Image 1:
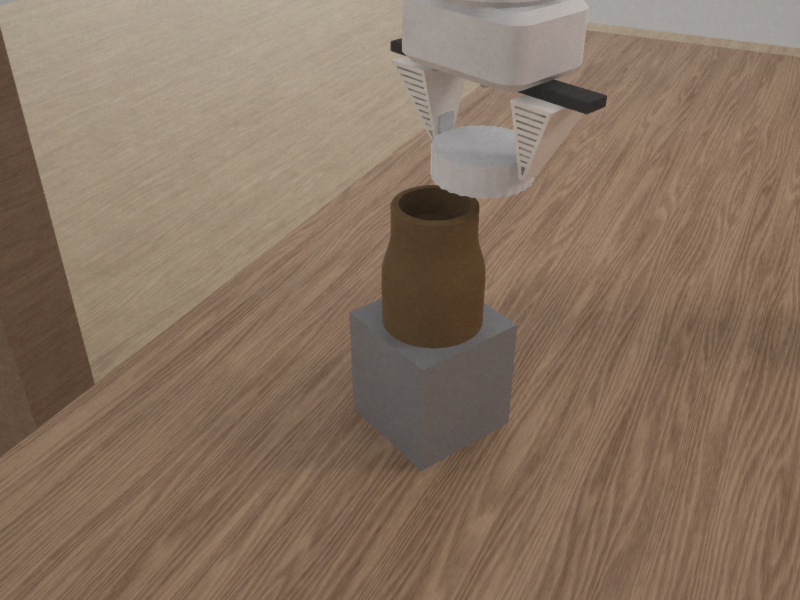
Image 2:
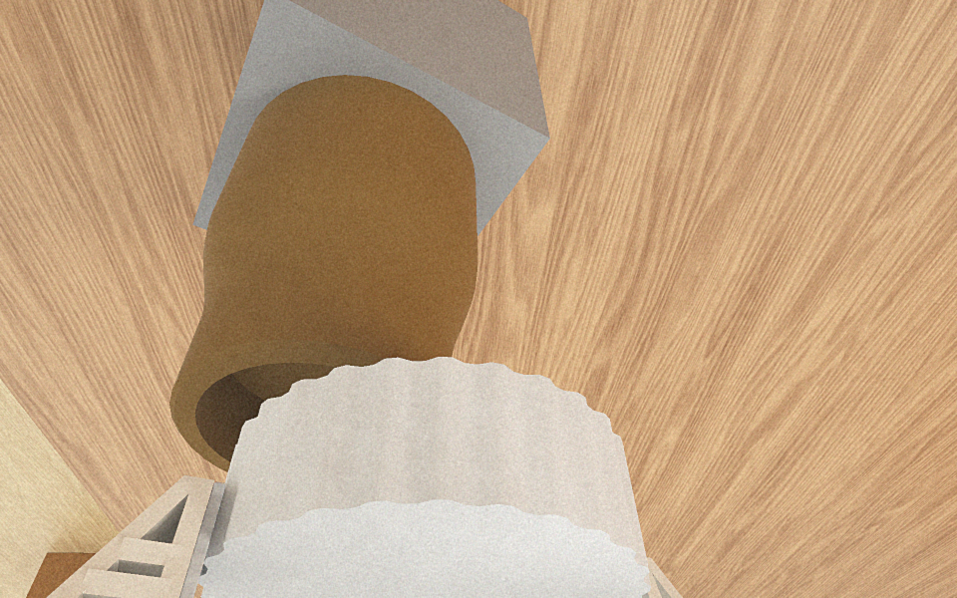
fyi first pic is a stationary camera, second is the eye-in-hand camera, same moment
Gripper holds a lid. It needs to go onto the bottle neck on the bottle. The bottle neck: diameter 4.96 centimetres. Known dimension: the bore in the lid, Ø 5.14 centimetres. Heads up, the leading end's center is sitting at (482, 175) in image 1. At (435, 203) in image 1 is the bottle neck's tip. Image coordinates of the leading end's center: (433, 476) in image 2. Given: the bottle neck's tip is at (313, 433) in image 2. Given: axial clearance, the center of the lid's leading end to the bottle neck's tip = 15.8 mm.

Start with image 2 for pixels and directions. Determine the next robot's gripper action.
Shift the lid 20 mm to the left and 16 mm further from the camera. Then guide it straight on.
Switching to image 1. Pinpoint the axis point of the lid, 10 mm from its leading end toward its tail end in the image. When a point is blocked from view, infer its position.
(483, 158)
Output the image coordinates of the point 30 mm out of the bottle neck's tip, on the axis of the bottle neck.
(436, 153)
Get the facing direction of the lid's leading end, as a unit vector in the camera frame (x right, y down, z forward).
[0.00, 0.84, 0.55]
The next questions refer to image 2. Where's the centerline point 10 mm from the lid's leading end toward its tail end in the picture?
(430, 543)
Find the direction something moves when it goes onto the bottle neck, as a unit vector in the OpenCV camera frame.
[-0.02, -0.71, 0.70]
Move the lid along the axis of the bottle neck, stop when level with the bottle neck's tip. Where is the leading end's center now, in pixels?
(436, 390)
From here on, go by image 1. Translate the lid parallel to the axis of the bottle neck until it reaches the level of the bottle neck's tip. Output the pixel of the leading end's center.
(480, 201)
